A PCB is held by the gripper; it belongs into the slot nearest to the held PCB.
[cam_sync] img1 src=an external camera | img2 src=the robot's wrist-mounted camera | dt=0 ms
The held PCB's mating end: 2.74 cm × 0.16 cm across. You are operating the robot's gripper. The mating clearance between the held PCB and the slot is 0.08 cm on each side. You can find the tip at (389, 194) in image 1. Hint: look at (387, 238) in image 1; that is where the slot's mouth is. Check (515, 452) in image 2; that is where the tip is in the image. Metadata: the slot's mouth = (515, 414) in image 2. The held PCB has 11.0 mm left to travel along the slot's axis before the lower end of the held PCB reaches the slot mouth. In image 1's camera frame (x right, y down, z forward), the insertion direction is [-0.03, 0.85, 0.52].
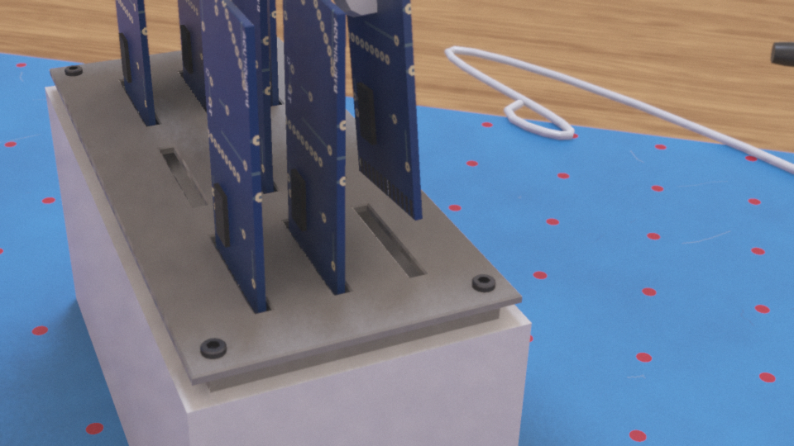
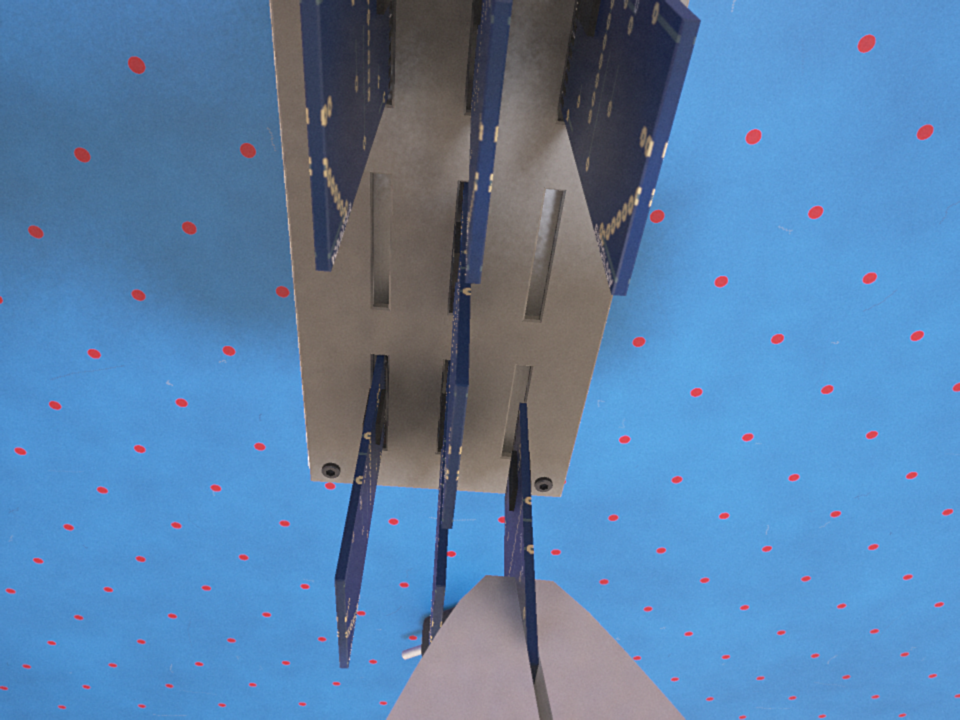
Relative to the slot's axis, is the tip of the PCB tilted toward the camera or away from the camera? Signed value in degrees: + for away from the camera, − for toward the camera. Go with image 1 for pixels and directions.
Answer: -5
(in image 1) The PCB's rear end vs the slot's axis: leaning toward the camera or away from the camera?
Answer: away
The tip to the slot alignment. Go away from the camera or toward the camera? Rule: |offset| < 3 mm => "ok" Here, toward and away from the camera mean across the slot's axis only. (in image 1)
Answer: ok
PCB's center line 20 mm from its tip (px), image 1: (382, 99)
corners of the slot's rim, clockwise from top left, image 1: (353, 206), (367, 203), (425, 273), (410, 276)
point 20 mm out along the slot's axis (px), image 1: (389, 151)
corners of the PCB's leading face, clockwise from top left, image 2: (519, 402), (527, 402), (511, 498), (504, 497)
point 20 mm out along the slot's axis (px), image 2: (519, 480)
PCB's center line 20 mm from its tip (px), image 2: (516, 517)
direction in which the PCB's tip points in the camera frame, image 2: [0.03, -0.53, 0.85]
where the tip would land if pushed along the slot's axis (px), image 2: (513, 418)
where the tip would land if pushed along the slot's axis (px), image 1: (388, 241)
